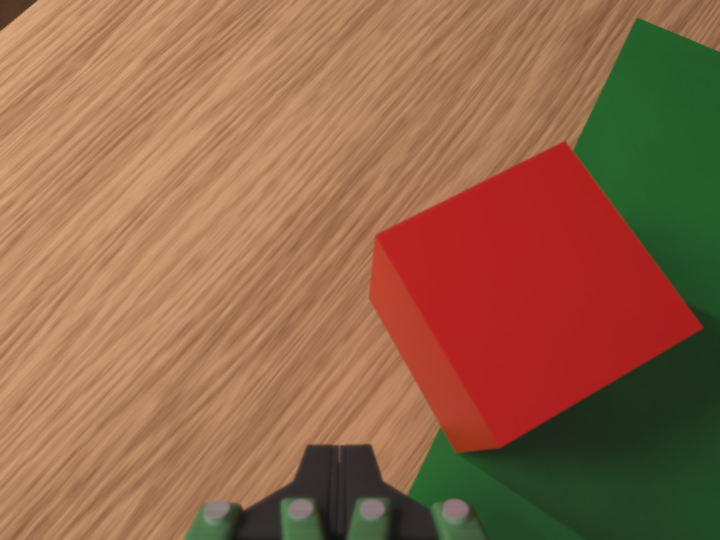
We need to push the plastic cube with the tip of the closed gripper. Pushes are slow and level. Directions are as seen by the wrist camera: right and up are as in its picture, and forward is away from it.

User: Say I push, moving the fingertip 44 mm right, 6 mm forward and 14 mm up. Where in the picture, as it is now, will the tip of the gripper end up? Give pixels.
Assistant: (527, 412)

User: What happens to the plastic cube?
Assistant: It slides, and turns counterclockwise by about 30° (seen from above).

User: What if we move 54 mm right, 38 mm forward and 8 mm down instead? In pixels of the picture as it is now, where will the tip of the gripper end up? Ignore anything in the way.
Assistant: (532, 462)
